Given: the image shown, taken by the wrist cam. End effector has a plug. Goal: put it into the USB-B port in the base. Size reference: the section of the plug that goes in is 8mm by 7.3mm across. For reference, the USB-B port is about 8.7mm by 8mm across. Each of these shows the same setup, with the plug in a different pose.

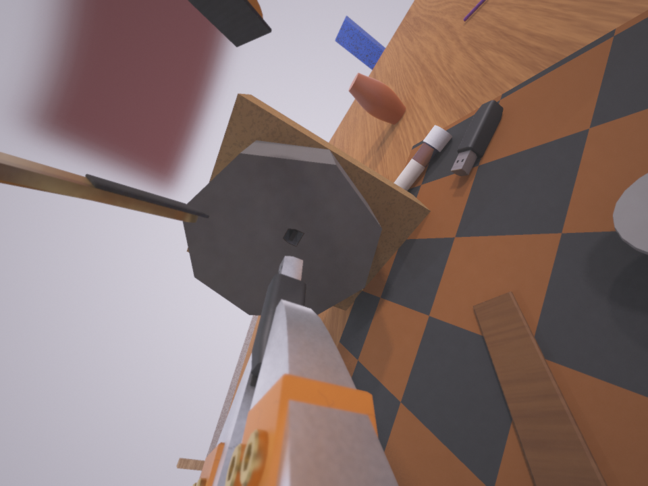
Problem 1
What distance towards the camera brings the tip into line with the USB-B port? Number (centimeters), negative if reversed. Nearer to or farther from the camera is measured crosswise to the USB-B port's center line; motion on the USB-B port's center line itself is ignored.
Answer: -0.4
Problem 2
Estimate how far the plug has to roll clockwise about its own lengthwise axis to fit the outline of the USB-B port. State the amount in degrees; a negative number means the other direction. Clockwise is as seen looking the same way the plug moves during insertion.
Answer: +3
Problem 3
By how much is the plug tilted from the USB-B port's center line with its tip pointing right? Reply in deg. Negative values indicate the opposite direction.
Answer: +2
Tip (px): (290, 263)
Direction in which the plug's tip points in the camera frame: [0.01, -0.62, 0.79]

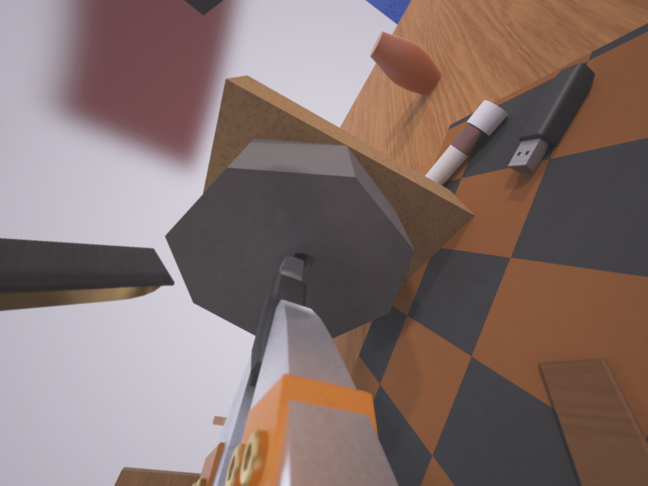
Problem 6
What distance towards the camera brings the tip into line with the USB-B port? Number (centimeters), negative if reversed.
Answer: -0.1
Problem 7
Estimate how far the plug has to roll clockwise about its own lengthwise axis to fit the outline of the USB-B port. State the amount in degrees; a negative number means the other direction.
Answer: -1
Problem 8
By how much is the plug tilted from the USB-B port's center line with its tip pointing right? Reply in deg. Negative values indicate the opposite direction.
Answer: +1
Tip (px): (291, 263)
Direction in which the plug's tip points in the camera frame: [0.02, -0.61, 0.79]

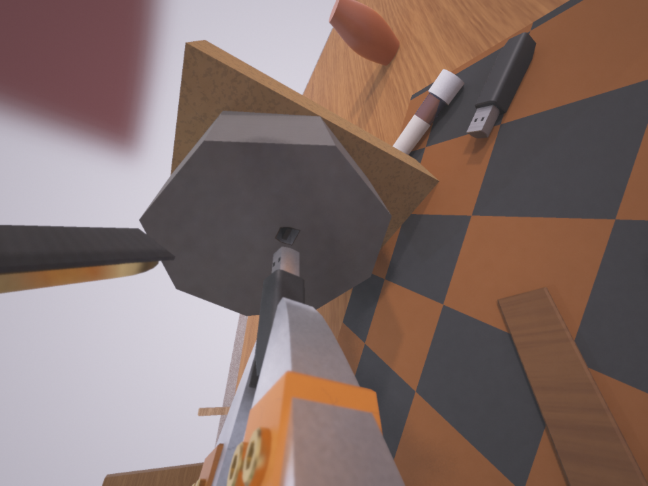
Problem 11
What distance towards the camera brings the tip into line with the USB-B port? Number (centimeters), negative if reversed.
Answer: -0.1
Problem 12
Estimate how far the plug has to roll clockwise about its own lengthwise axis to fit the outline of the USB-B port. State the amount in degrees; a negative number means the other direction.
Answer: -13
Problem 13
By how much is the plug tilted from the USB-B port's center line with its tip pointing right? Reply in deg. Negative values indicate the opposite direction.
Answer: +5
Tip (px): (285, 253)
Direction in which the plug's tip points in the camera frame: [-0.06, -0.76, 0.65]

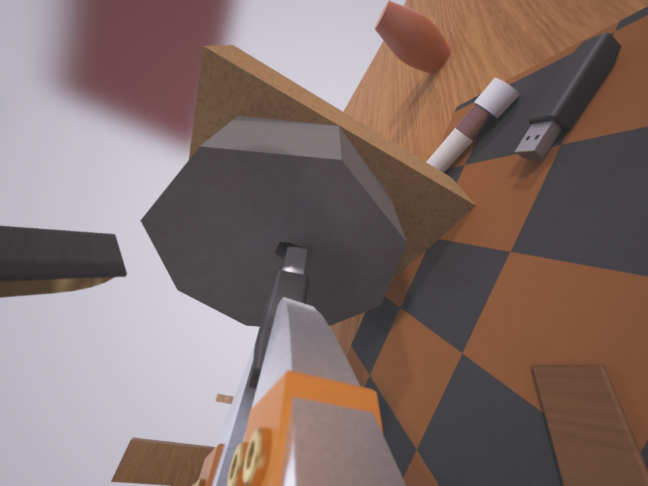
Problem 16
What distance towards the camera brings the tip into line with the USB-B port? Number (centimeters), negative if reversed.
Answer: -0.2
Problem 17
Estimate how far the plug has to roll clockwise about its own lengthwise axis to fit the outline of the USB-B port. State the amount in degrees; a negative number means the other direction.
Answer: +12
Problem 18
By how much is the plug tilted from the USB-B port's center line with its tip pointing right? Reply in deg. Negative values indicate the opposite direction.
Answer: +1
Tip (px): (296, 253)
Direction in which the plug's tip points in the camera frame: [0.08, -0.75, 0.66]

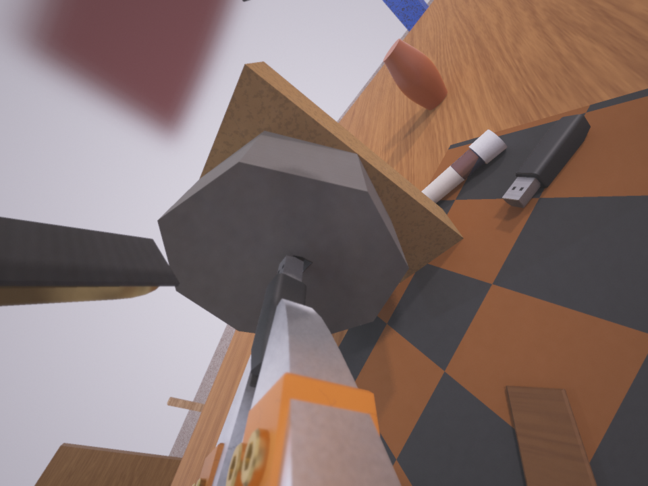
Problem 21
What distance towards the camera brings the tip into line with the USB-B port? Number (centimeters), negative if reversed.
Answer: -0.2
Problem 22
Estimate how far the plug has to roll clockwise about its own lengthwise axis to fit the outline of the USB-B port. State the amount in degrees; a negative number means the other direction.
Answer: 0
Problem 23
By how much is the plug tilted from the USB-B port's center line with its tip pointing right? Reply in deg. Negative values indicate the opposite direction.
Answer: -1
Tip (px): (290, 263)
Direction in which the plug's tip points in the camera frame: [0.01, -0.62, 0.79]

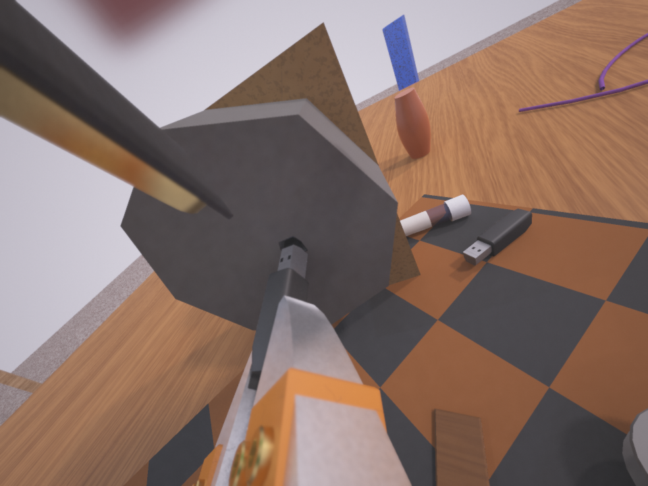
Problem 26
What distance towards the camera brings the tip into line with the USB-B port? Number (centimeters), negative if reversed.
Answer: +0.1
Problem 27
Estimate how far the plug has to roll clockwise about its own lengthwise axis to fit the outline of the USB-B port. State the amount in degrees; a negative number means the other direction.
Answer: +4
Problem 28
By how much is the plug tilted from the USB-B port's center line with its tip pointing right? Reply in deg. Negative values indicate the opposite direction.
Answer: 0
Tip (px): (293, 251)
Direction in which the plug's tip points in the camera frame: [0.05, -0.77, 0.64]

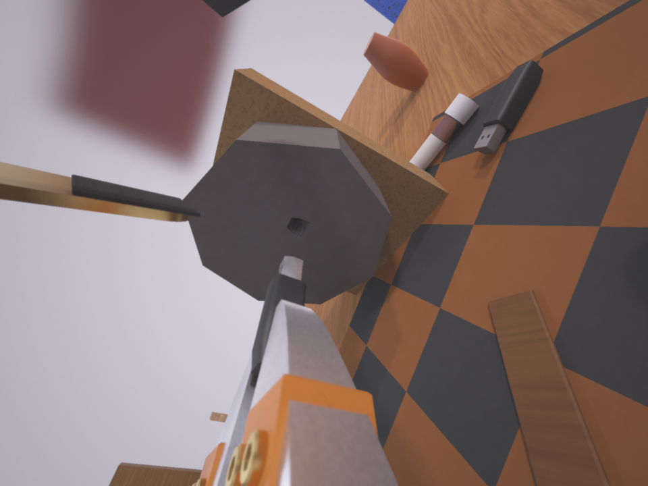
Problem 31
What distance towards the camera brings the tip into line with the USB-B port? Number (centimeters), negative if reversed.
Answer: 0.0
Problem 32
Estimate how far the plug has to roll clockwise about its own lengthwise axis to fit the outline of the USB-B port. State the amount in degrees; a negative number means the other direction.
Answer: 0
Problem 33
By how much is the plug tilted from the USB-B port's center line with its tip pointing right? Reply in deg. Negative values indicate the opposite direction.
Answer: 0
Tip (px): (290, 263)
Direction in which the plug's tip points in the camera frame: [0.01, -0.62, 0.79]

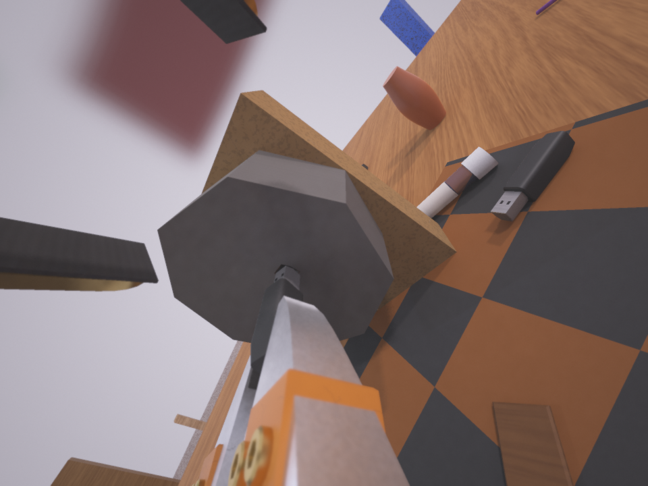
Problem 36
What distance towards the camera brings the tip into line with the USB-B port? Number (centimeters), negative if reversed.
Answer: -0.3
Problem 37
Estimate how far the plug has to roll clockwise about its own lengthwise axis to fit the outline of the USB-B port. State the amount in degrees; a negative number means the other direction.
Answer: -16
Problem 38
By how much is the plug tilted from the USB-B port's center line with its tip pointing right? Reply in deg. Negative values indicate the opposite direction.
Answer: -4
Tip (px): (287, 274)
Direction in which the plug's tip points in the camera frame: [-0.05, -0.46, 0.89]
